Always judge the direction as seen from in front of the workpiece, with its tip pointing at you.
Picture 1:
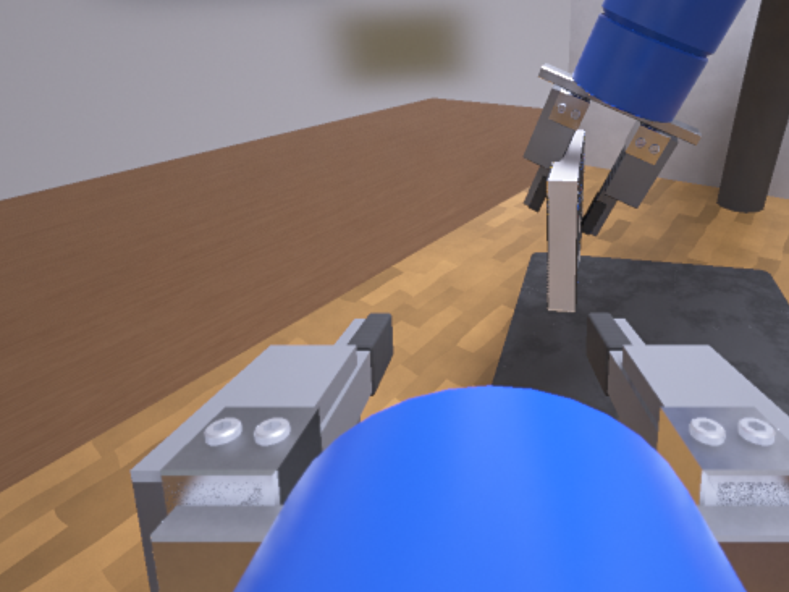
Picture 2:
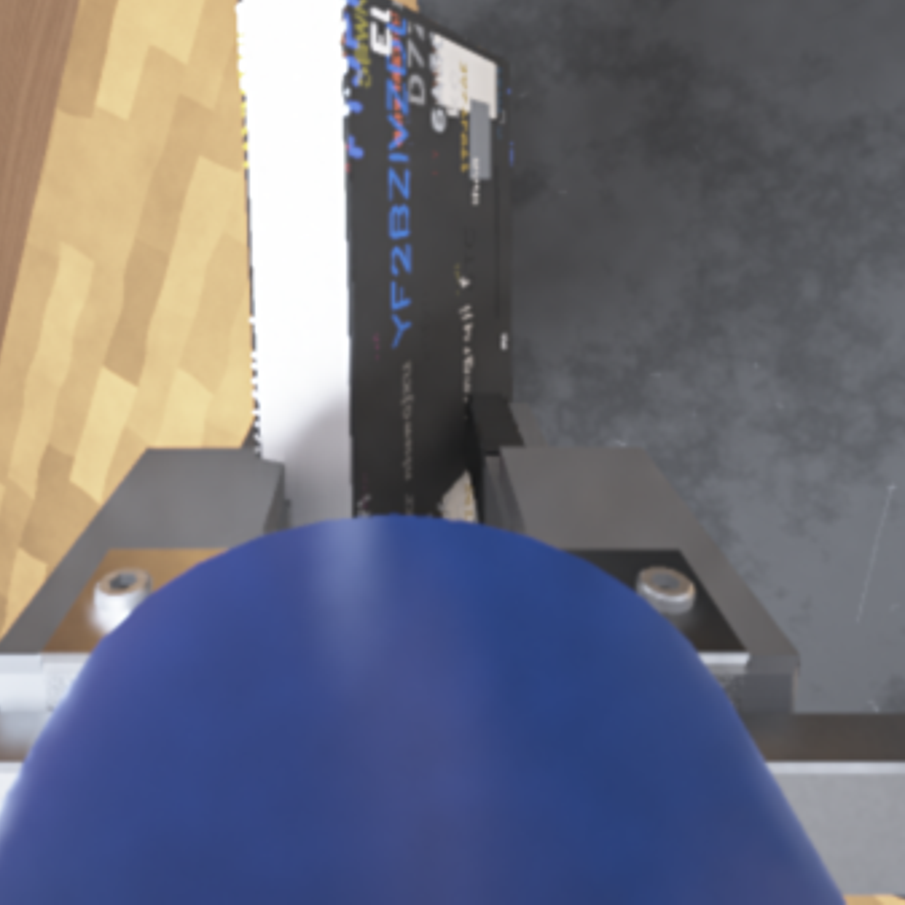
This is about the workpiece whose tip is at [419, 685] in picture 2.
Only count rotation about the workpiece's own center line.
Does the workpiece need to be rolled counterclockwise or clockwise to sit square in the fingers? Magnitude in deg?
24° clockwise
